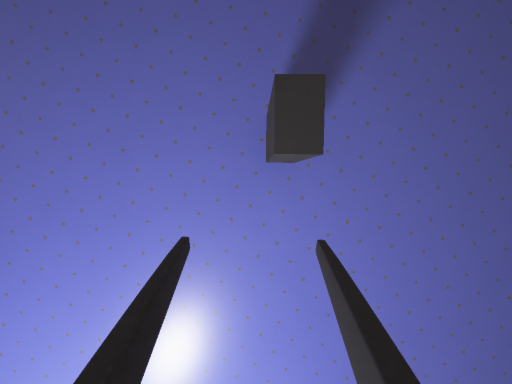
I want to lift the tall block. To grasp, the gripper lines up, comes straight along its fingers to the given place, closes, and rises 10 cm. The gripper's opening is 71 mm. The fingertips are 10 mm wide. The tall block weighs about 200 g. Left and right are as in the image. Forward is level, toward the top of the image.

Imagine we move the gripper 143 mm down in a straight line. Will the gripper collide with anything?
No.
